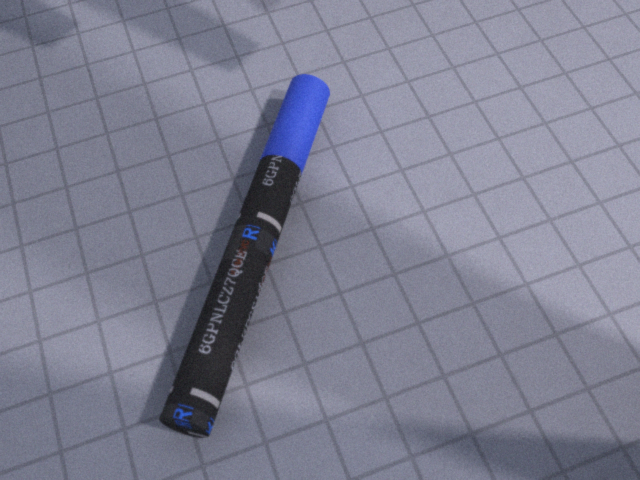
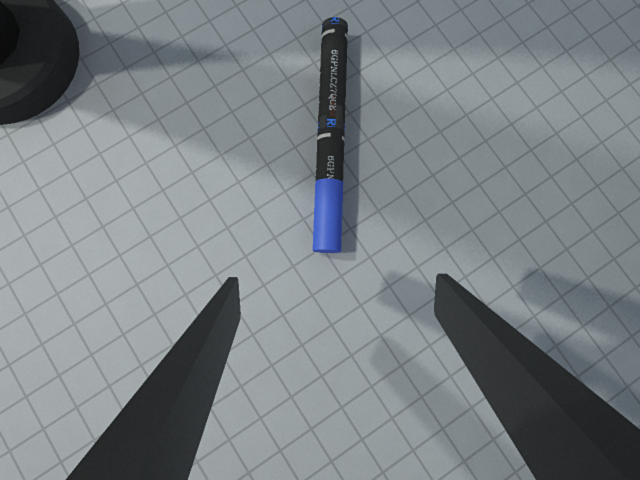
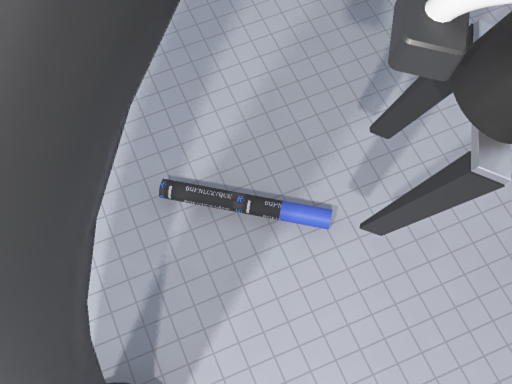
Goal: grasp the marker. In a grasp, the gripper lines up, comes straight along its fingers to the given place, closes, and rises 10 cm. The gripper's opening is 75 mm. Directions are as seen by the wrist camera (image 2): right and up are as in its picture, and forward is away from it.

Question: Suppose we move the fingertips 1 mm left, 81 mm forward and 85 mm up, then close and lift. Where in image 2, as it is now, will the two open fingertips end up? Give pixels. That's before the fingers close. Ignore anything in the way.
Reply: [265, 131] and [393, 129]

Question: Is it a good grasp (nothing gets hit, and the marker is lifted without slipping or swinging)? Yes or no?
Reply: Yes
